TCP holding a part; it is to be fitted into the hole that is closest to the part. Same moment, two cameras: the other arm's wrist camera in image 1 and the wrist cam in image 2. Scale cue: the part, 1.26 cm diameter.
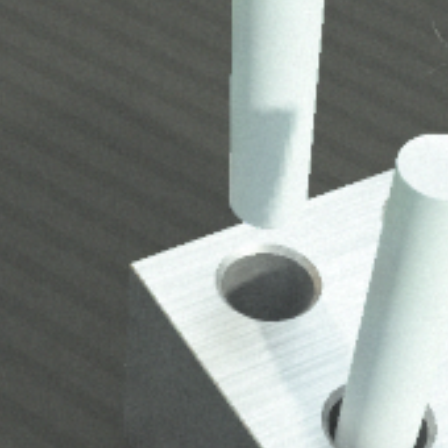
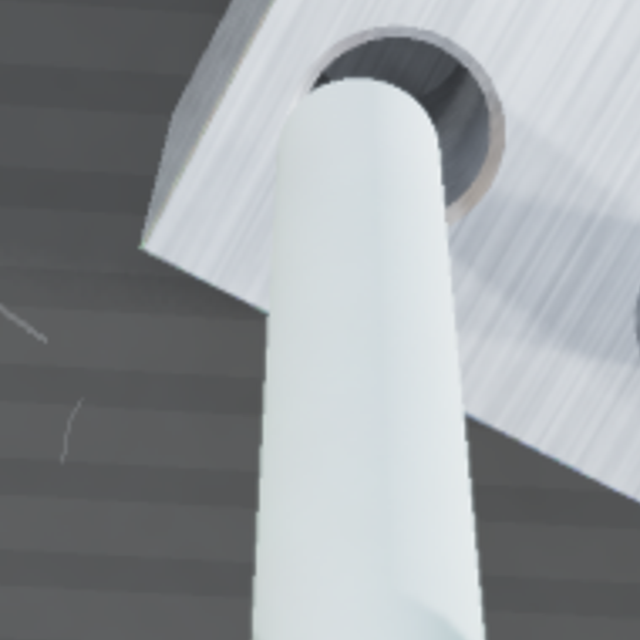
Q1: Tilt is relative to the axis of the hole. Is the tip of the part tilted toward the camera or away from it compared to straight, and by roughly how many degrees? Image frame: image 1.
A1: Away from the camera, 7°
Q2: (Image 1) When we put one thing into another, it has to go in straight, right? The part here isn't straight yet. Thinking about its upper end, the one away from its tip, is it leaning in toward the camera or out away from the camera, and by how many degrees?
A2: In toward the camera, 7 degrees.
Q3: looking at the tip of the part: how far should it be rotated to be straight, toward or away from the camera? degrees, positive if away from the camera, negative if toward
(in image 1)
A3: -7°
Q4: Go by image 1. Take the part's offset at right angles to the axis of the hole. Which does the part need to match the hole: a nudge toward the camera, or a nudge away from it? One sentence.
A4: It needs a nudge toward the camera.
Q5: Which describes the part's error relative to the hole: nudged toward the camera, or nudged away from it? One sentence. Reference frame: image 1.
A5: It's nudged away from the camera.
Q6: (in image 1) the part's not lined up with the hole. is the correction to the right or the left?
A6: to the right
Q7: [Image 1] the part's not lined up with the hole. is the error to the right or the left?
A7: to the left
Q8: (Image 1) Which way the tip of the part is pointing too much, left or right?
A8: It points too much to the right.
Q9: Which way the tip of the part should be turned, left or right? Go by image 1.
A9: It should be turned to the left.
